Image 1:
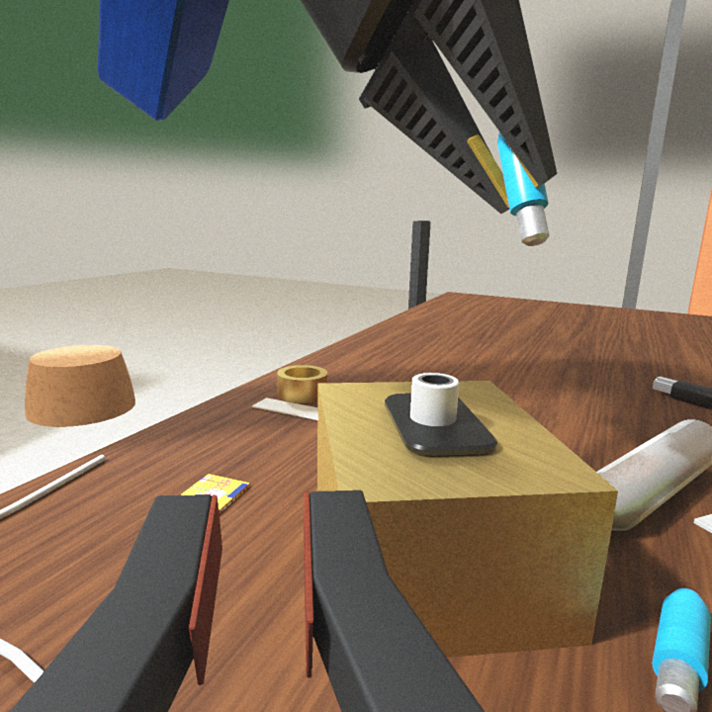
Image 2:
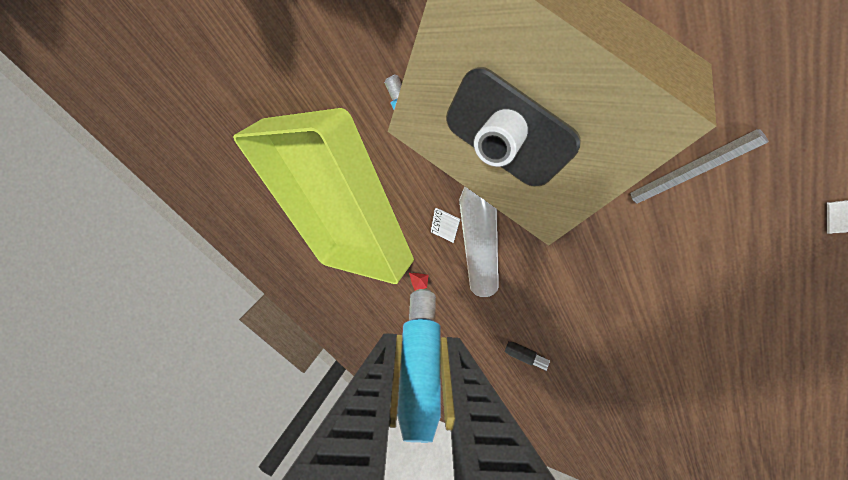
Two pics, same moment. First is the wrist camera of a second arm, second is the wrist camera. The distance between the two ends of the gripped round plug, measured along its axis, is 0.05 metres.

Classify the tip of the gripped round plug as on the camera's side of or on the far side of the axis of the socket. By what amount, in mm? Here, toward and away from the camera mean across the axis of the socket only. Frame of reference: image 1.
far side, 23.7 mm
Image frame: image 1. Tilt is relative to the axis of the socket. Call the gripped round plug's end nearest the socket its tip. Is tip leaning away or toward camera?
toward
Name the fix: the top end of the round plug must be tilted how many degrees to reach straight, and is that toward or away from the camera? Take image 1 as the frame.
24 degrees toward the camera
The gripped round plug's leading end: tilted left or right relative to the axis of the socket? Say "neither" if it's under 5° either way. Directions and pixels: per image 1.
right
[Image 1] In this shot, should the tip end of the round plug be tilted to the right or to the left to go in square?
It should be tilted to the left.
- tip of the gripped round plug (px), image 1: (536, 242)
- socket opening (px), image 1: (435, 379)
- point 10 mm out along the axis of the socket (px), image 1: (437, 353)
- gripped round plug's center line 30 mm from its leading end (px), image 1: (521, 169)
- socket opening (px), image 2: (494, 147)
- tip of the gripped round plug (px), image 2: (423, 292)
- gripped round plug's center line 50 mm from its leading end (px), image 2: (417, 440)
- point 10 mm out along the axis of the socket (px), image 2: (484, 161)
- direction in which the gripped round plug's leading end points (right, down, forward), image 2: [0.03, -0.81, 0.59]
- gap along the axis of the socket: 49.8 mm
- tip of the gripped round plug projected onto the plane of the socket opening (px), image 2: (472, 215)
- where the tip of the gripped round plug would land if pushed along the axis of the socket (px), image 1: (521, 369)
